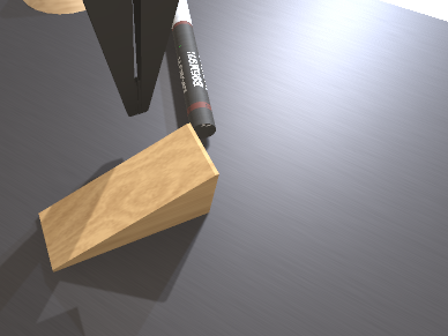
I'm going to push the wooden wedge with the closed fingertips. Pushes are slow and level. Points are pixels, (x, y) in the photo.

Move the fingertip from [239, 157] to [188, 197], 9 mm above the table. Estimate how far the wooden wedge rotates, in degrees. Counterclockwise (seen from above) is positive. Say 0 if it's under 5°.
-7
